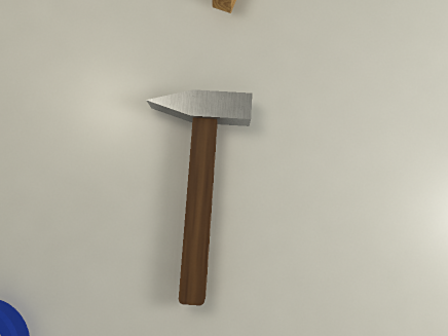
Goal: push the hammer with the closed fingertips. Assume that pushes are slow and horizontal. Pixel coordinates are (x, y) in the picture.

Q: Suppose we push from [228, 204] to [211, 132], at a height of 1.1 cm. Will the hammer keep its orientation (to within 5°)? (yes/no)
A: no
